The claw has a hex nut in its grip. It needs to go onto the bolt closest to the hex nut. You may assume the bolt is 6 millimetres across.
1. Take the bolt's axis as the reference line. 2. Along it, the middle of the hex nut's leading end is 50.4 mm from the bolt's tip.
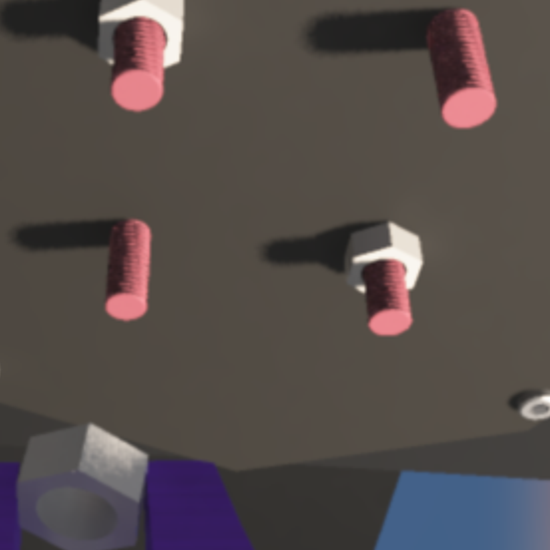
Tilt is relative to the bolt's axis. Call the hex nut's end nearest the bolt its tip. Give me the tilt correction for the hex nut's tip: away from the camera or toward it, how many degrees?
Toward the camera, 9°
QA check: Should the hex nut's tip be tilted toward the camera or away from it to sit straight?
The tip should be tilted 9° toward the camera.
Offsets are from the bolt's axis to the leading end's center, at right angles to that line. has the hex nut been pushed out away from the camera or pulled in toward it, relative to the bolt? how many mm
pulled in toward the camera, 2.5 mm
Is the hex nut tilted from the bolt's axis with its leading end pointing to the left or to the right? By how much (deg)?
7 degrees right
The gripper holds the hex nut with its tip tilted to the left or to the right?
The tip is tilted to the right.
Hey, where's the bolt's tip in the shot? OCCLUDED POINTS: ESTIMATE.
[136, 91]
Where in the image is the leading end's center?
[88, 465]
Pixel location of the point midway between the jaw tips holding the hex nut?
[82, 474]
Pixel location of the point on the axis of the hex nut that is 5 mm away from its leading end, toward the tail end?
[77, 513]
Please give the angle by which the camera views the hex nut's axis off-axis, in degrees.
51
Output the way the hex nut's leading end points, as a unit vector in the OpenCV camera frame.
[0.18, -0.68, 0.71]
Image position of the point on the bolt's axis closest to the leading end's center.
[108, 482]
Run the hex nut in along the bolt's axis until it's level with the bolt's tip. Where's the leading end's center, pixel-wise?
[121, 72]
